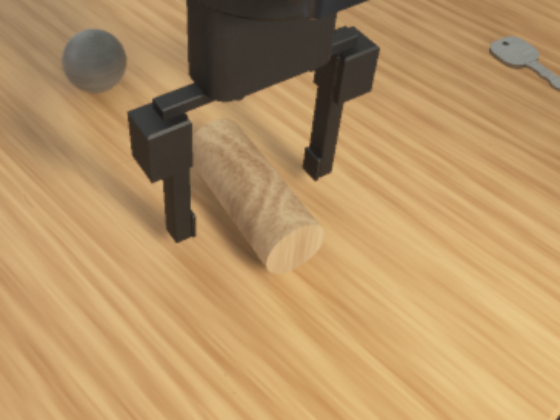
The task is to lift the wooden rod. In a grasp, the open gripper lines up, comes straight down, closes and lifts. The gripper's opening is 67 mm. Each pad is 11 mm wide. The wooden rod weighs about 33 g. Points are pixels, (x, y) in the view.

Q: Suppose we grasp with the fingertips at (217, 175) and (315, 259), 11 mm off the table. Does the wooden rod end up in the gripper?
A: No.
